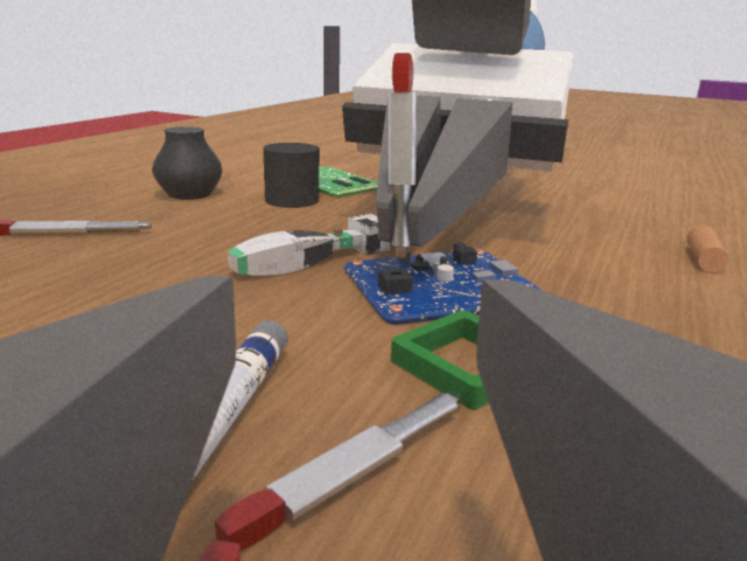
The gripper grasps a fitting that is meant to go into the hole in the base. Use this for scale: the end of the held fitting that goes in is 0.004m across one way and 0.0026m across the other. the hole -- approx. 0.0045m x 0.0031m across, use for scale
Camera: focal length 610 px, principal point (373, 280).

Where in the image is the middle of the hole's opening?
(395, 273)
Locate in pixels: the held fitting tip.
(401, 259)
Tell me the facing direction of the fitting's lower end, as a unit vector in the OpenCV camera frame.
[0.00, 0.98, 0.22]
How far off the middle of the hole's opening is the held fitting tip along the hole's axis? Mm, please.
4 mm
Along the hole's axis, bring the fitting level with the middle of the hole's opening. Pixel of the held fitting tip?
(400, 268)
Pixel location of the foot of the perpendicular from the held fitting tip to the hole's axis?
(396, 263)
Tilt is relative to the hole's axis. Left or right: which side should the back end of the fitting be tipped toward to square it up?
Right
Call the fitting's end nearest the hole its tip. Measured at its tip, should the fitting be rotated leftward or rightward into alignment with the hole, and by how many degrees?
Leftward, 3°
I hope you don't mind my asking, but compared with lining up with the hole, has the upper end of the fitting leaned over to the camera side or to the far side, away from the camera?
Far side
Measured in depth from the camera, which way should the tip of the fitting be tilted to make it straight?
Away from the camera
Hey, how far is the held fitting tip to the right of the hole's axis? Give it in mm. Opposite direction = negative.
2
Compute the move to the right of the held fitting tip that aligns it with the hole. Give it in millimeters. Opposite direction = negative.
-2
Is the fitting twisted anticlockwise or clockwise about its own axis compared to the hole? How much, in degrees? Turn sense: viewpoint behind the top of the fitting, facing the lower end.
Unclear from this view: probably between 58 degrees clockwise and 7 degrees clockwise. I'd look again from closer, or from another side.
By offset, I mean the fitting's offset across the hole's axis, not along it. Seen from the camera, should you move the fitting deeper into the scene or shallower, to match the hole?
Shallower
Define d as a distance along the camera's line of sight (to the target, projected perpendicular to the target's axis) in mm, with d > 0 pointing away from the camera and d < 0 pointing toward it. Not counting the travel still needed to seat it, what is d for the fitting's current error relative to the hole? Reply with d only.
5
